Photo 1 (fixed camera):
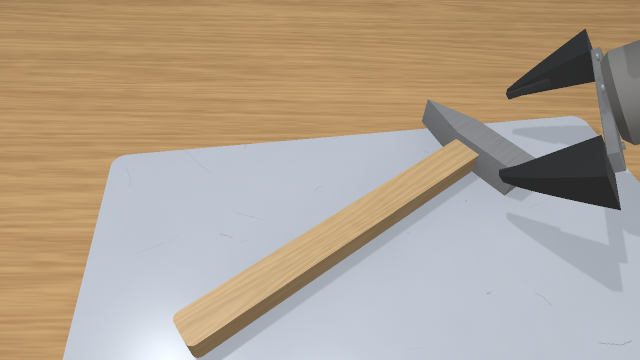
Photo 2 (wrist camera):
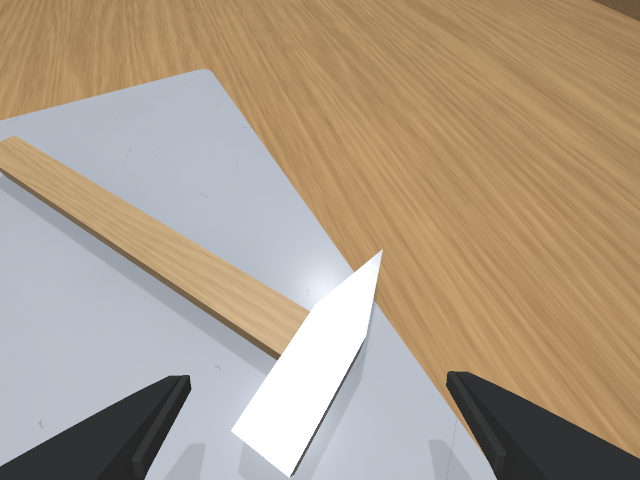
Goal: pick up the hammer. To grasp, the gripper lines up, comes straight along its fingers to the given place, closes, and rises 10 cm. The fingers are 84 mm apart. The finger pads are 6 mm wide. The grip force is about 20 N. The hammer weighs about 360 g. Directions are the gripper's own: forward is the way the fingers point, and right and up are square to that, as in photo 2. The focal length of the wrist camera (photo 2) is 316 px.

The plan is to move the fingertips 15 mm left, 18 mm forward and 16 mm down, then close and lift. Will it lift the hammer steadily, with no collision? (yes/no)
yes

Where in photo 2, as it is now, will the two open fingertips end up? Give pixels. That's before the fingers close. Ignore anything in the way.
(175, 385) and (387, 382)

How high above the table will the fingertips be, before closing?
9 mm

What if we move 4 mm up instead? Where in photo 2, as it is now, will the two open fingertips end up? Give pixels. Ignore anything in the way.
(189, 372) and (447, 368)

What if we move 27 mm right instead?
(274, 380) and (528, 376)
